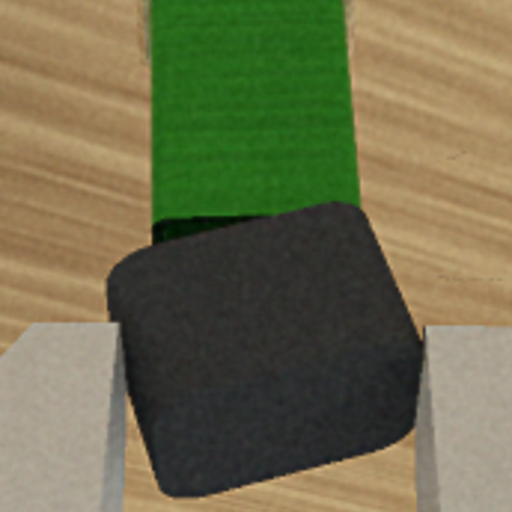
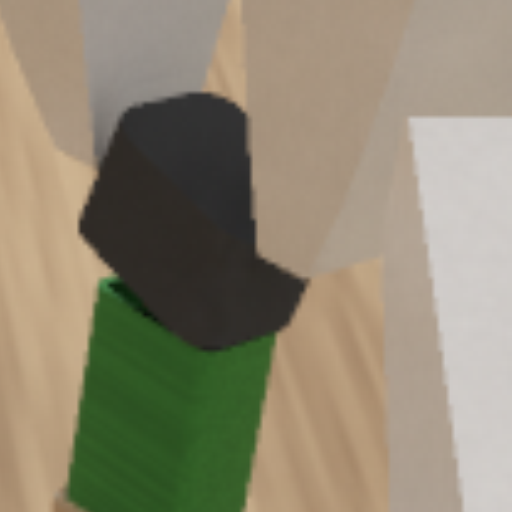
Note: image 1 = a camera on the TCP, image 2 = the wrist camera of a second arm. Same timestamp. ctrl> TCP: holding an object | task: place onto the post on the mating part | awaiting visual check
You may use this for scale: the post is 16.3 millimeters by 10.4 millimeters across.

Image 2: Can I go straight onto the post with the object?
Not yet. Swing the object's tail end 11° left and 10° to the far side, pivoting on its leading end. Shift the object 1 mm right and 2 mm to the near side. Then slide it straight on.
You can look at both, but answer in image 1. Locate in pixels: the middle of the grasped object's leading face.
[236, 280]
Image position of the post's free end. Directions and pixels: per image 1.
[257, 255]
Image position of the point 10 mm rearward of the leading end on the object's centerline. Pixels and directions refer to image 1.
[276, 383]
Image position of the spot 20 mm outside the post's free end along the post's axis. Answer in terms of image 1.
[267, 475]
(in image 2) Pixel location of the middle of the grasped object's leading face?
[183, 272]
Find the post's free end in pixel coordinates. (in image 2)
[186, 305]
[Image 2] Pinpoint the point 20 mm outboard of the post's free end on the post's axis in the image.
[217, 120]
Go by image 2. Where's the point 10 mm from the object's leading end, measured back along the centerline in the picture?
[217, 194]
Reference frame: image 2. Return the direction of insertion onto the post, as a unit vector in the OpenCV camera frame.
[-0.10, 0.90, 0.43]
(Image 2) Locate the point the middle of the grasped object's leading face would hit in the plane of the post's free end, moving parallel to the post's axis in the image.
[179, 297]
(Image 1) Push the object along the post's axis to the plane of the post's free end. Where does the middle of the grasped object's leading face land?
[235, 252]
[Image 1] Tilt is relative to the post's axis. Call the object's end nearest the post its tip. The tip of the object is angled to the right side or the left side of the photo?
It is angled to the left side.
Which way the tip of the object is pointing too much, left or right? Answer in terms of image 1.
It points too much to the left.
